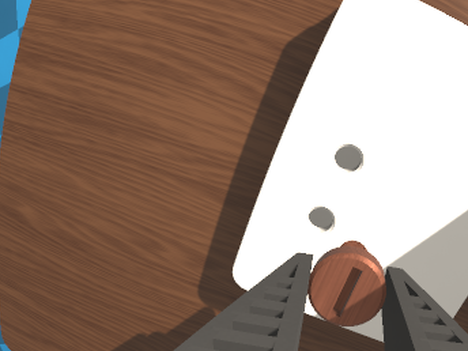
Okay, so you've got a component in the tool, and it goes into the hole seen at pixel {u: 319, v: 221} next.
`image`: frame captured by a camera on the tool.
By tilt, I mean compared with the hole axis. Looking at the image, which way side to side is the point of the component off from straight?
Right
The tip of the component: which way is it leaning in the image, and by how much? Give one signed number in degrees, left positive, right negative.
-4°
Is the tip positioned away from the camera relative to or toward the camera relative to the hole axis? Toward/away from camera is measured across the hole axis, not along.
Toward
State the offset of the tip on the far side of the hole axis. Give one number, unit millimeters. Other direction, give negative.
-4.0
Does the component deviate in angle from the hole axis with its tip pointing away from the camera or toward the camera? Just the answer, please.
Away
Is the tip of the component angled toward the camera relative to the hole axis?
No
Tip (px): (352, 254)
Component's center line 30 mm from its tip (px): (347, 287)
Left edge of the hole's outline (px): (306, 220)
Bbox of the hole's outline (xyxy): [306, 208, 332, 233]
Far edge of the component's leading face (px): (350, 269)
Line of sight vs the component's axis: 16°
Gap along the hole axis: 41.9 mm
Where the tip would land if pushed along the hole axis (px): (351, 214)
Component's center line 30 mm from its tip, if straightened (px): (353, 302)
